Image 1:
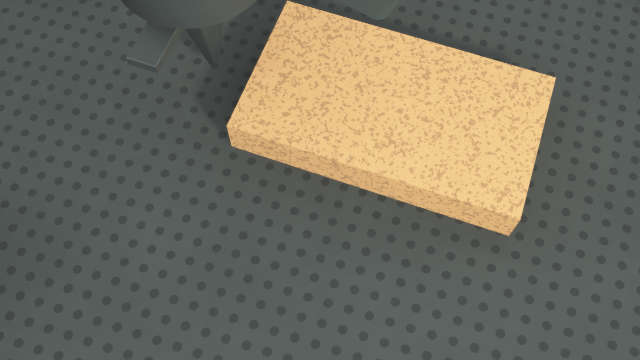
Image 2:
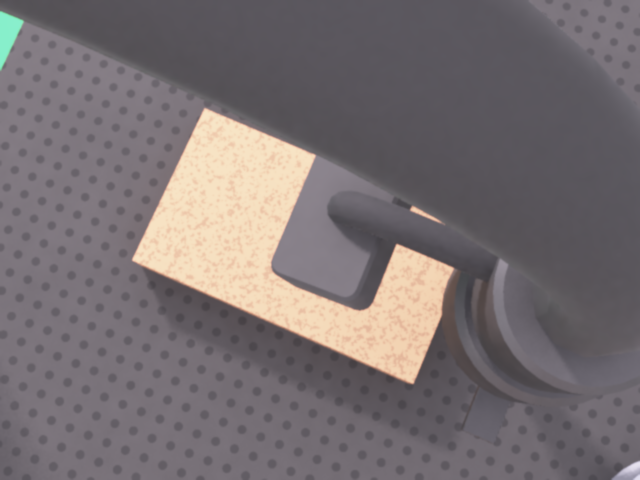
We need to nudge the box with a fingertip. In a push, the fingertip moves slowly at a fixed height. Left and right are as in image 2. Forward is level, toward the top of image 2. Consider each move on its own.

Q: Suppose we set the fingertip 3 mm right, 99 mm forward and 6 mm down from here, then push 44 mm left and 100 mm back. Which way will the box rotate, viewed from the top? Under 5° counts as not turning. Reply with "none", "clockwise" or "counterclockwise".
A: clockwise

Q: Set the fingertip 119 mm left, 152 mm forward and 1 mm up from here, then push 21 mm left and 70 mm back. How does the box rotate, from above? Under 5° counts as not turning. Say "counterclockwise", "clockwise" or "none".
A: counterclockwise

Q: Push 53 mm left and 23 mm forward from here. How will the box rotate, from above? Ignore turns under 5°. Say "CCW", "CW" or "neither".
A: neither

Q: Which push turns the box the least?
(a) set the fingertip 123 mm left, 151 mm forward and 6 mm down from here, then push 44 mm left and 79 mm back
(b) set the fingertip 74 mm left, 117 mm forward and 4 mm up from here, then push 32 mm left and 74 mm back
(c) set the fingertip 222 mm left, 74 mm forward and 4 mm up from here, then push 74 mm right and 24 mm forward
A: (b)

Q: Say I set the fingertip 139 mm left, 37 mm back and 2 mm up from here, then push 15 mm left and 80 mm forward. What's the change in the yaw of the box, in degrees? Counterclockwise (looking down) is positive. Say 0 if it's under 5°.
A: -20

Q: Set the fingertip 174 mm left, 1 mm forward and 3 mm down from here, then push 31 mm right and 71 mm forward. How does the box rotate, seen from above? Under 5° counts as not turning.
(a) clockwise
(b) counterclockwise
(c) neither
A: a

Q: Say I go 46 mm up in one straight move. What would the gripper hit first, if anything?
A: Nothing

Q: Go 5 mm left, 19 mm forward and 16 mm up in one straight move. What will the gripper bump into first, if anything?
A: Nothing

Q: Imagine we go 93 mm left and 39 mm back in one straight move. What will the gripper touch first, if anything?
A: The box

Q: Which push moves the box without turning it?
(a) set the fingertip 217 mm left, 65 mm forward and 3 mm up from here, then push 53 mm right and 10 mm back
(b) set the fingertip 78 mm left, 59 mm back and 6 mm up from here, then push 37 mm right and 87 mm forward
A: (a)

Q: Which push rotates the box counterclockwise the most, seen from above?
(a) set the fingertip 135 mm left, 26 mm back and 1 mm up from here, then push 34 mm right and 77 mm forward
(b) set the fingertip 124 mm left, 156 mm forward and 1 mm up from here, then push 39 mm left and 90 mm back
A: (b)
